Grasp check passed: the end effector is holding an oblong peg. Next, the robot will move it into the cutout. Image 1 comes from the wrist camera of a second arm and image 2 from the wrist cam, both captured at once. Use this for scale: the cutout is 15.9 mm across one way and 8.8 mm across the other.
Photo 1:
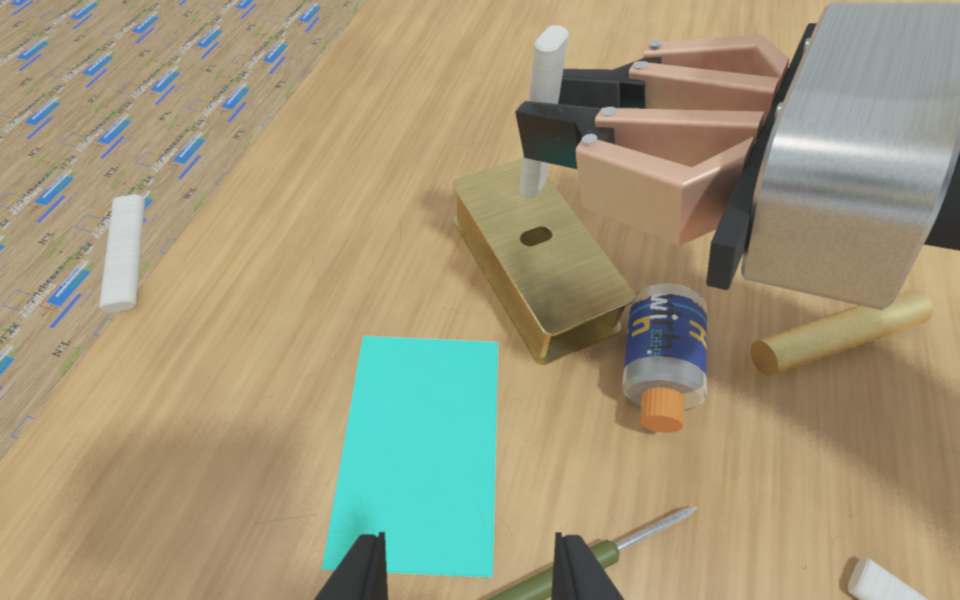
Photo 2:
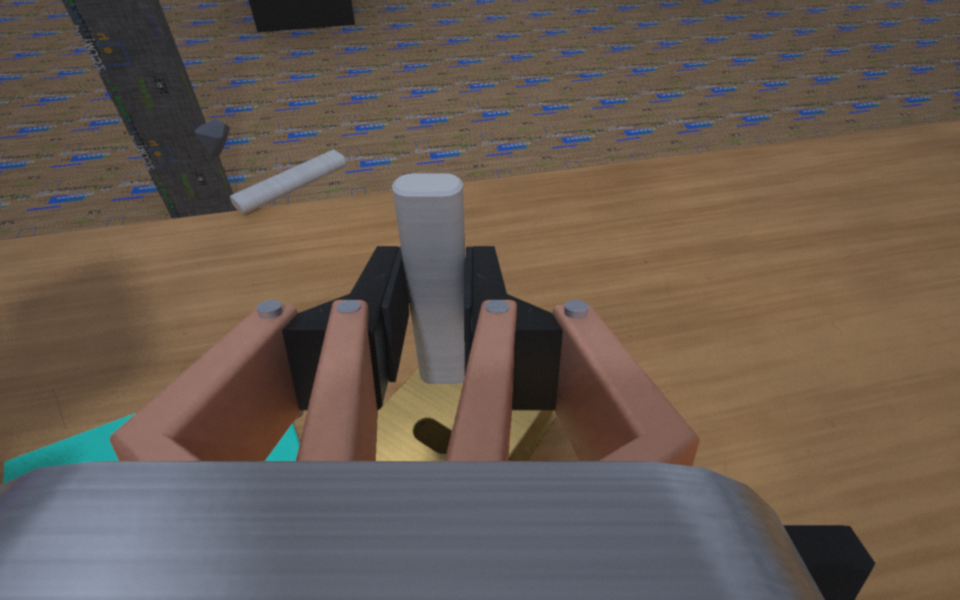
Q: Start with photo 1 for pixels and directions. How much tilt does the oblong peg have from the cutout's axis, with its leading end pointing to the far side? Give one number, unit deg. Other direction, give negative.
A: +1
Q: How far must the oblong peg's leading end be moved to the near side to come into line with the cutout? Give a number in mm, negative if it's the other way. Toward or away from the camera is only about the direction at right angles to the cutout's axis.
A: +6.0
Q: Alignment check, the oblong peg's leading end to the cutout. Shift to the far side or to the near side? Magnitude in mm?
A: Near side, 6.0 mm
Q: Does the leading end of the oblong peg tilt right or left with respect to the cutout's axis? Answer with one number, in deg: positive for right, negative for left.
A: +1
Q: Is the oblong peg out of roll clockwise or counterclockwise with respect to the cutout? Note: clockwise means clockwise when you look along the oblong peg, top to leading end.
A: Counterclockwise
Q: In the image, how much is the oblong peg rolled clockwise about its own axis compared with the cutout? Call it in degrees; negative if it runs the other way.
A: -35
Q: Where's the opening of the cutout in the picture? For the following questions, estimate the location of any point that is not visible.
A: (536, 236)
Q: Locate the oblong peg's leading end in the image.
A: (532, 187)
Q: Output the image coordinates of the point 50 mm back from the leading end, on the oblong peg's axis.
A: (545, 87)
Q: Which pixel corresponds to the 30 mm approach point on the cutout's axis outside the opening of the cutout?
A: (544, 189)
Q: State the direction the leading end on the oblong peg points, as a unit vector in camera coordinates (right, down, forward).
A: [-0.01, 0.54, 0.84]
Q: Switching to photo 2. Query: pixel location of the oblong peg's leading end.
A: (444, 374)
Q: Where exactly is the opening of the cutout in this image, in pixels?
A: (434, 435)
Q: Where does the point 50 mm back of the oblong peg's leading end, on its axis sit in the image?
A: (433, 250)
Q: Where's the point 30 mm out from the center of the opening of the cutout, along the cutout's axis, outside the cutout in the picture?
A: (429, 382)
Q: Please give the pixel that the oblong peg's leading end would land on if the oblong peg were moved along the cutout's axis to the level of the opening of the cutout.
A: (447, 417)
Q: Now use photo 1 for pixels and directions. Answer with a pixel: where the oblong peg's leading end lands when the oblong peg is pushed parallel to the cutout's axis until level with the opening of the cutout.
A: (527, 224)
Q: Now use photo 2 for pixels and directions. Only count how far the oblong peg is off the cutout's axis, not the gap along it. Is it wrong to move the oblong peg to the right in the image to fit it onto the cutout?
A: Yes
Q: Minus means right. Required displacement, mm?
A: 4.7 mm
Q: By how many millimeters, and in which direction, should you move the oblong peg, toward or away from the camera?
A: 6.2 mm toward the camera
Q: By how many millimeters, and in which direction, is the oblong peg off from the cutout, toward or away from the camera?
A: 6.2 mm away from the camera
